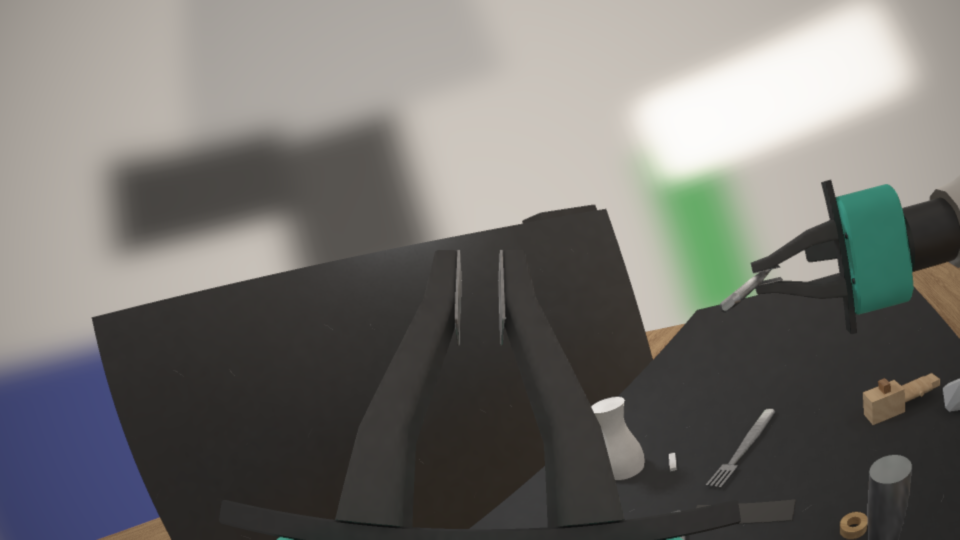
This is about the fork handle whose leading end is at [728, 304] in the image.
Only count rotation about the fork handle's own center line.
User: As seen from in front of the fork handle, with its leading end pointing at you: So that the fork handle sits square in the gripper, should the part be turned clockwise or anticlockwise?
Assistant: Clockwise
